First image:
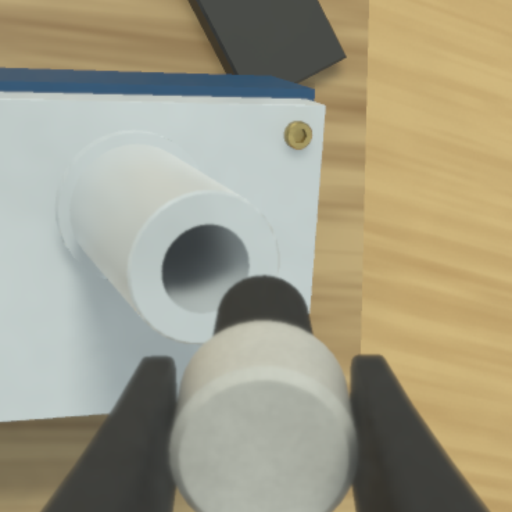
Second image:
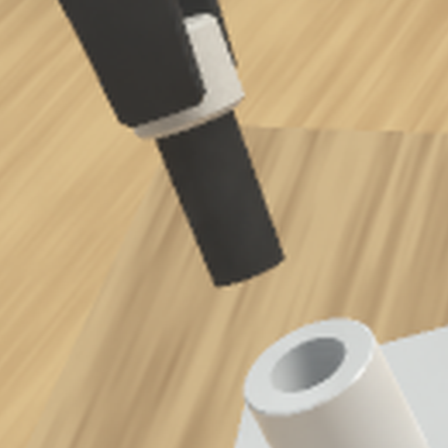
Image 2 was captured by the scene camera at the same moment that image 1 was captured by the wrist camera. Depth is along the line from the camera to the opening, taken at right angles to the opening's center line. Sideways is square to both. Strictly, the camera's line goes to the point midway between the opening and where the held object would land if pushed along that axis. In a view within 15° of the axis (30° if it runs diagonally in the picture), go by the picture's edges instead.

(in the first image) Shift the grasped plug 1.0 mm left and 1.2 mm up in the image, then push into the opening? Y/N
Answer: No. Tilt the grasped plug's tail end 20° right, pivoting on its tip. Then make that move, and slide it straight in.
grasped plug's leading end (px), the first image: [262, 319]
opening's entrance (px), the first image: [206, 269]
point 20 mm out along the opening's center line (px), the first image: [253, 309]
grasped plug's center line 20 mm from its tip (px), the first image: [263, 377]
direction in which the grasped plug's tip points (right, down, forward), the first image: [-0.01, -0.27, 0.96]
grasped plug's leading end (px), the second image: [249, 271]
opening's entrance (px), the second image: [307, 364]
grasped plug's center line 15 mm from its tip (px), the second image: [216, 184]
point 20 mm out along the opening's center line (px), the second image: [259, 270]
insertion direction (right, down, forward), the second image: [0.34, 0.83, 0.44]
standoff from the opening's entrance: 21.0 mm
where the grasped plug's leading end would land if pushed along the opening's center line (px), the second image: [300, 370]
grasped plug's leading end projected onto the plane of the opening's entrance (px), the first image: [212, 276]

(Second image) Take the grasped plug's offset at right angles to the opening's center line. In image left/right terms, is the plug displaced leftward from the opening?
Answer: Yes

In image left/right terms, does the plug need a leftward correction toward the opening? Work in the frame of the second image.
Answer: No
